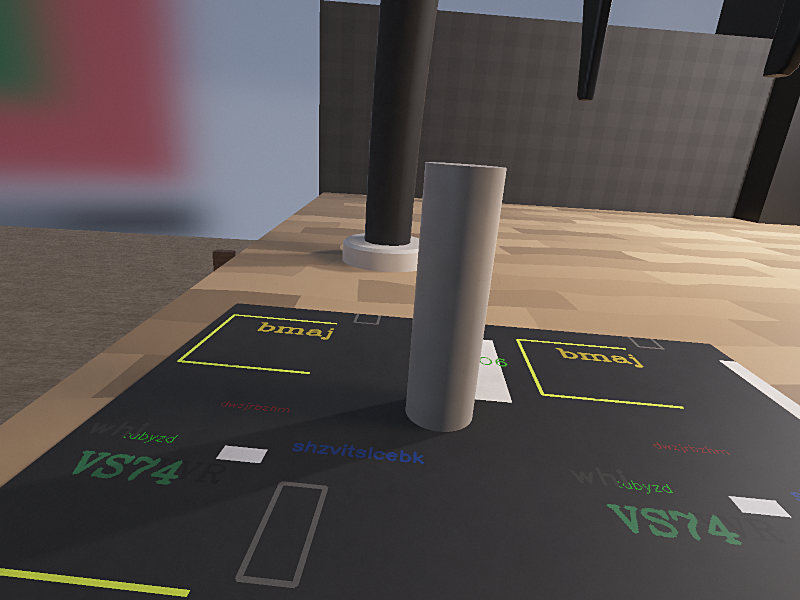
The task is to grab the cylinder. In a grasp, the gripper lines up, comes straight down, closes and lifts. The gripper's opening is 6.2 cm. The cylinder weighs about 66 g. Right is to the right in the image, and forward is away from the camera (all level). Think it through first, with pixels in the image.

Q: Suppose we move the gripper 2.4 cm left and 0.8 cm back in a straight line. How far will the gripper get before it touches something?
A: Path of the gripper's tip: (658, 90) to (590, 81)
Height above the table: 13.0 cm to 13.0 cm
Nothing is in the way.
Answer: All the way
